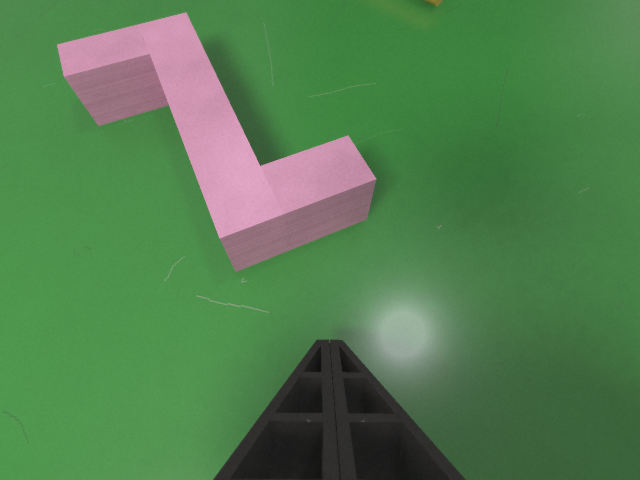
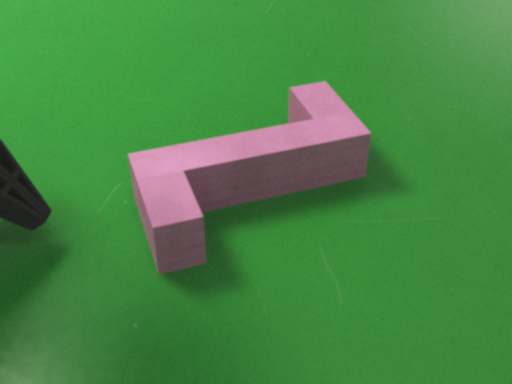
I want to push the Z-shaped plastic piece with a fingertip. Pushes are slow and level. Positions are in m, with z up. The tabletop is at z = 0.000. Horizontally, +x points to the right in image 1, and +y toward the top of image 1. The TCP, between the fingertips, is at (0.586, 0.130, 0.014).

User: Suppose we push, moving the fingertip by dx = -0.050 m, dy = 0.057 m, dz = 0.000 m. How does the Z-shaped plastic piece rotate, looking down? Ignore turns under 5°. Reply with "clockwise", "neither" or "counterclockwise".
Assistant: clockwise
